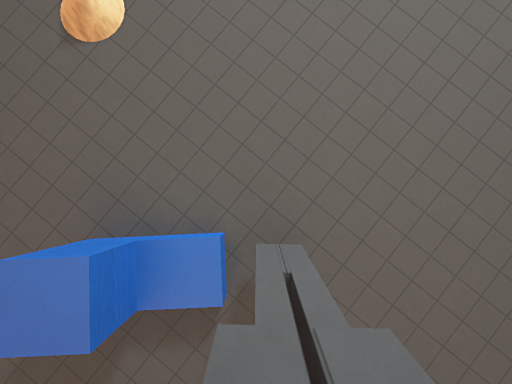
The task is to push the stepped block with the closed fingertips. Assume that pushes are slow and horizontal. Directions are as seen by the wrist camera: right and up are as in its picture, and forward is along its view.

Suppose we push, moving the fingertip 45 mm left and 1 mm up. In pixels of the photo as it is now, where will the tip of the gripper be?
[209, 254]

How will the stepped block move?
It slides along with almost no turn.
